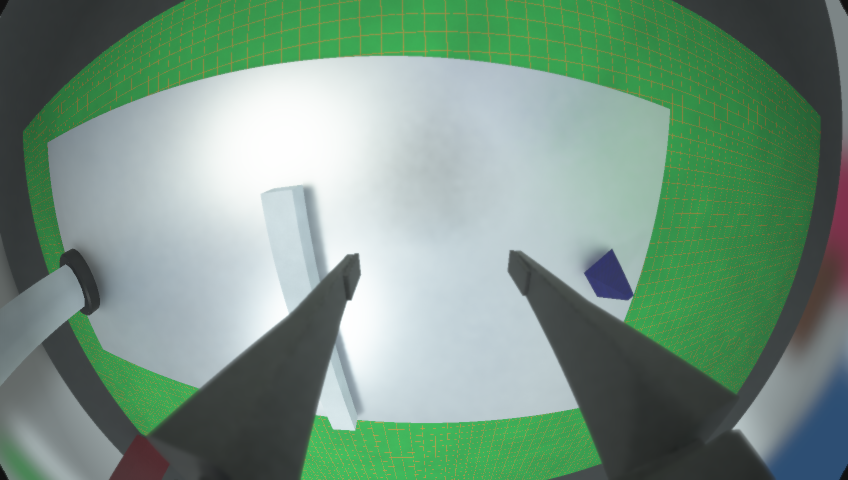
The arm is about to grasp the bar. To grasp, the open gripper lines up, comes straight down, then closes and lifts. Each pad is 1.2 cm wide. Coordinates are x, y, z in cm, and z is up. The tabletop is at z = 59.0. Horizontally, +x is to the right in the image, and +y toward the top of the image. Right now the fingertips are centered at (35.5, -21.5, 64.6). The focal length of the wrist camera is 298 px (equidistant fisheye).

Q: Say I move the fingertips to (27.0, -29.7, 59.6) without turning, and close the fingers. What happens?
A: It's held firmly, and lifts cleanly.

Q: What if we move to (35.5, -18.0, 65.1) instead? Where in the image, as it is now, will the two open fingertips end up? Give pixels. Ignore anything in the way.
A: (352, 194) and (518, 193)

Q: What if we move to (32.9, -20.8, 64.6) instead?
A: (307, 249) and (456, 247)

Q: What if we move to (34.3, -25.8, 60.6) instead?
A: (357, 297) and (465, 296)

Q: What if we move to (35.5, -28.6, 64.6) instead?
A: (372, 370) and (492, 366)

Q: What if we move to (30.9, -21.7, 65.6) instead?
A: (266, 275) and (413, 275)

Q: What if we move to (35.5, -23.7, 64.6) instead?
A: (364, 302) and (503, 298)

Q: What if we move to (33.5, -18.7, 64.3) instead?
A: (316, 206) and (471, 202)
